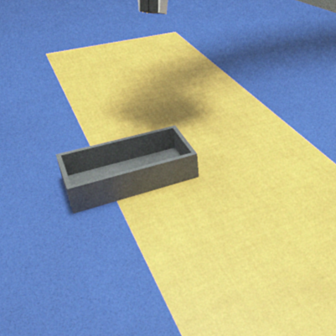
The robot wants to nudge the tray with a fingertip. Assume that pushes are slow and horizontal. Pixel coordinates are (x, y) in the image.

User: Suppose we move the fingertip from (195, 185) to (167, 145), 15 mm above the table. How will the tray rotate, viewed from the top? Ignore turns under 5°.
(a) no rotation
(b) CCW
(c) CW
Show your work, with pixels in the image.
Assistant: In the image, it goes mostly up.
The center of mass is at (129, 169). Projected to the push's height, it's at (128, 165).
The push's line passes right of the center of mass.
Pushing up, right of the center of mass, turns it counterclockwise.
Answer: b
